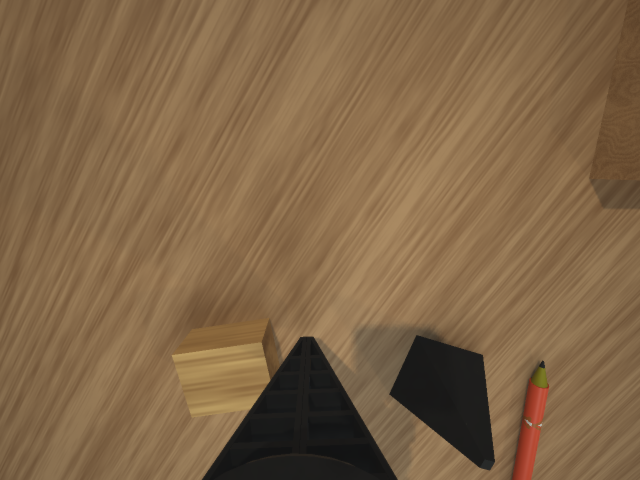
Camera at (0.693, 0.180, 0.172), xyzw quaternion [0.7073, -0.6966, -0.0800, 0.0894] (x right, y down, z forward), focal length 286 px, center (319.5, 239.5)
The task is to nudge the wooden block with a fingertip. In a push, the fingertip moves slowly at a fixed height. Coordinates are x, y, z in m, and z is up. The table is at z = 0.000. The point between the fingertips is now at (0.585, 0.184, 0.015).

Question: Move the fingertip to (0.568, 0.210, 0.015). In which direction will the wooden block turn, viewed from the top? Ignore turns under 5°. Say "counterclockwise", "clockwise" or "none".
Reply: clockwise
